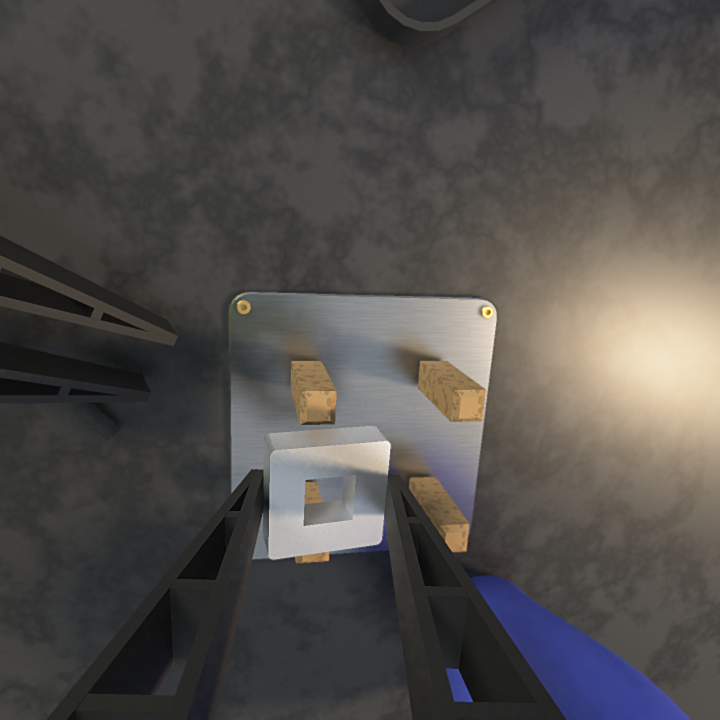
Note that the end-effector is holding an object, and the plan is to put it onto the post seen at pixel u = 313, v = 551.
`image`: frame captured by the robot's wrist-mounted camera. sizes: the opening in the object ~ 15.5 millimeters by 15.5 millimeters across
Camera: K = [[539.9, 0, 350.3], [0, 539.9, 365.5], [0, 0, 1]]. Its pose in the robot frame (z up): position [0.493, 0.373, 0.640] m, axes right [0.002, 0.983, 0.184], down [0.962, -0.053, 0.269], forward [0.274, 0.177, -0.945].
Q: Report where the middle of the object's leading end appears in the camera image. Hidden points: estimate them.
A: (319, 481)
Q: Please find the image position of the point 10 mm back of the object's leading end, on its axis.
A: (328, 497)
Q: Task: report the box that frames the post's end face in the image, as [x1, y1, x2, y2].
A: [302, 540, 324, 561]
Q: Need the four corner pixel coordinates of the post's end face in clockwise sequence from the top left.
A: (303, 542), (324, 540), (324, 559), (302, 561)
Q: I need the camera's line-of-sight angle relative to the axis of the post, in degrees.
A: 35.2°
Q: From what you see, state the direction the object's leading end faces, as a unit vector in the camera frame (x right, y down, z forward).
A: [-0.30, -0.30, 0.90]
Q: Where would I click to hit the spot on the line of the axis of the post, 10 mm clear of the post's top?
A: (317, 569)
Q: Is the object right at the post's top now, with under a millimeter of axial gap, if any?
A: no
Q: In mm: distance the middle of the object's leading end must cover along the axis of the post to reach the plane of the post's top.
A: 8 mm
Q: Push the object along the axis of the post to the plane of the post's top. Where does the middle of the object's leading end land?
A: (316, 470)
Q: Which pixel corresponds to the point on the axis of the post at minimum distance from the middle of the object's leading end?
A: (316, 564)
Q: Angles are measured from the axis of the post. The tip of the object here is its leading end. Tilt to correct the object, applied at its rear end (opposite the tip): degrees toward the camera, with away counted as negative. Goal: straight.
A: 3.8°
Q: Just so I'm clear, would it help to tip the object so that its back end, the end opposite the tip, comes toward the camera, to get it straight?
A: Yes
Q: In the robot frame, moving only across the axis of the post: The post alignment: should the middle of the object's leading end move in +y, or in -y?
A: -y
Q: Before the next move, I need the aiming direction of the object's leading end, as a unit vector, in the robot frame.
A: [-0.04, -0.12, -0.99]
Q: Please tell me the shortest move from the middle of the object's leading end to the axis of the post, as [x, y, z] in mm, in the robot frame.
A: [30.8, -1.7, 0.0]
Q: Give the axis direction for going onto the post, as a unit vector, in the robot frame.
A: [0.00, 0.00, -1.00]
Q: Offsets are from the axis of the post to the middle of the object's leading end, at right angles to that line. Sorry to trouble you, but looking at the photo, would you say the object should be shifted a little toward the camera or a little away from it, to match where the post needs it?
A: away
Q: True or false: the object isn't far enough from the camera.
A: True
